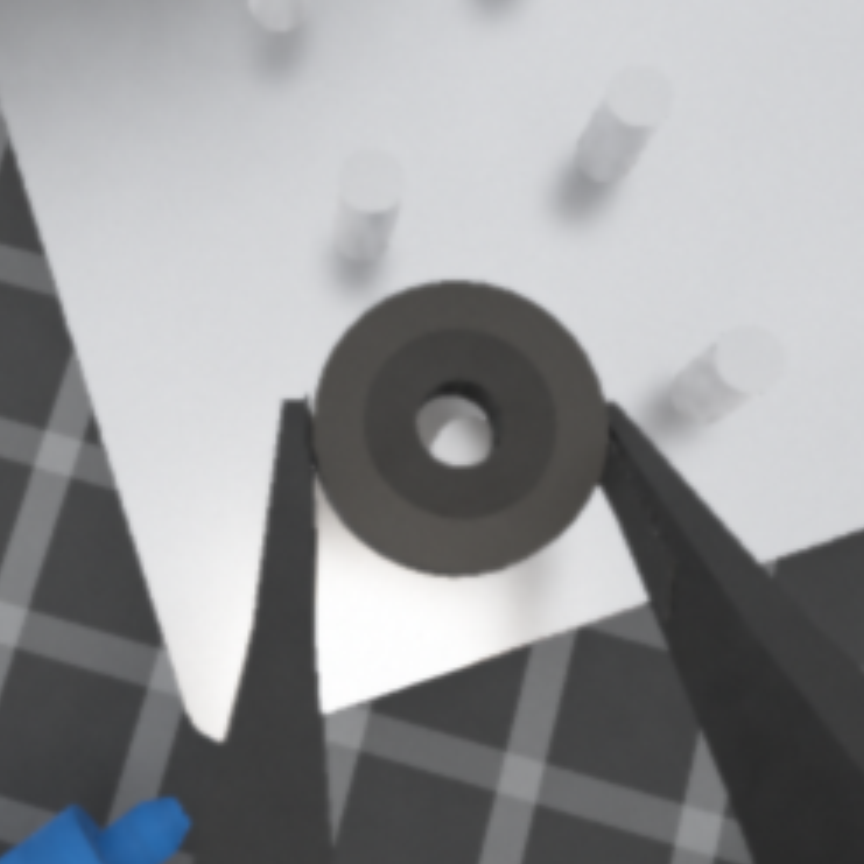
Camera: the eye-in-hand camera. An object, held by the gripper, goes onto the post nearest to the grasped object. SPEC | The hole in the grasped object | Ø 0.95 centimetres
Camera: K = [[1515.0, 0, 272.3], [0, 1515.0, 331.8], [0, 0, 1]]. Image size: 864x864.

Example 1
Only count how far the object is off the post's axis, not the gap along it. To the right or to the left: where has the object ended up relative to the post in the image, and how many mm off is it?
To the left, 2.6 mm
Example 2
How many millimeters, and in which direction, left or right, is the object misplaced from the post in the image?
2.6 mm, left
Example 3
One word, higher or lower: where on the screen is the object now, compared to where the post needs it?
higher
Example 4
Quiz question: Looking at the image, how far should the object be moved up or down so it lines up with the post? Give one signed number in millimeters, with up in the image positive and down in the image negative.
-1.3 mm
